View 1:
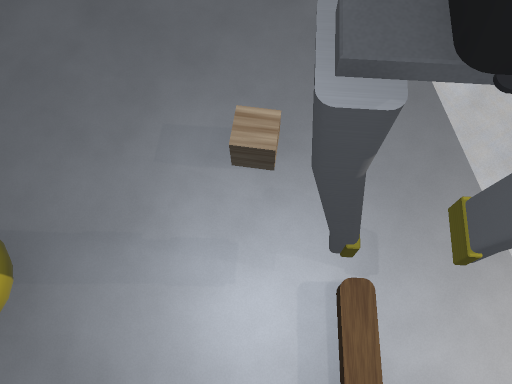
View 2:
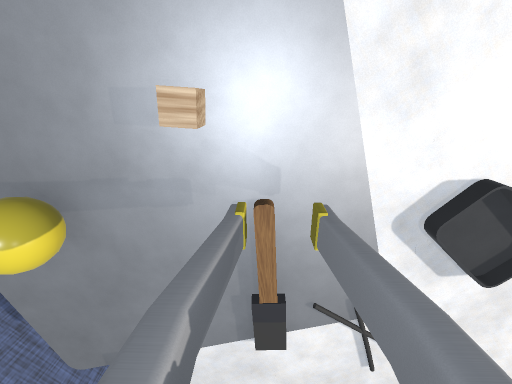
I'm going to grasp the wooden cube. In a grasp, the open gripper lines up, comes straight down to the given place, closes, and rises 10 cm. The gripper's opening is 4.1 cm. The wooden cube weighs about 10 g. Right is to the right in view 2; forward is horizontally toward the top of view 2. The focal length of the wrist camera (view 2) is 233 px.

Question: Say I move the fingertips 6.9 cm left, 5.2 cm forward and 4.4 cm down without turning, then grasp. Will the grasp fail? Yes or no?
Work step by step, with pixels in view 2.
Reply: Open fingertips: (156, 126) and (211, 126)
Their height above the table: 1.4 cm
Way in: clear.
The fingers overlap it by 1.2 cm from their tips.
Width at the pads: 2.6 cm
Once gripped, the pads press on it head-on.
Weight: about 10 g
Center of mass: (183, 107), 1.0 cm horizontally from the middle of where it's gripped
The pads can hold that.
Answer: No
